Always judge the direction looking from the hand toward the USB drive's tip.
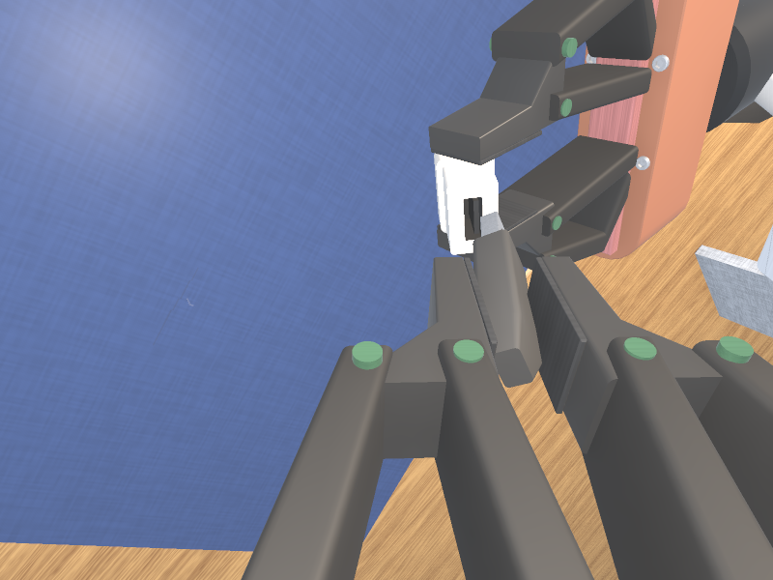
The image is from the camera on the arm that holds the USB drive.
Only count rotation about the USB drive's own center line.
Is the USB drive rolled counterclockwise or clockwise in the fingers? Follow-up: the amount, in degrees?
counterclockwise, 28°
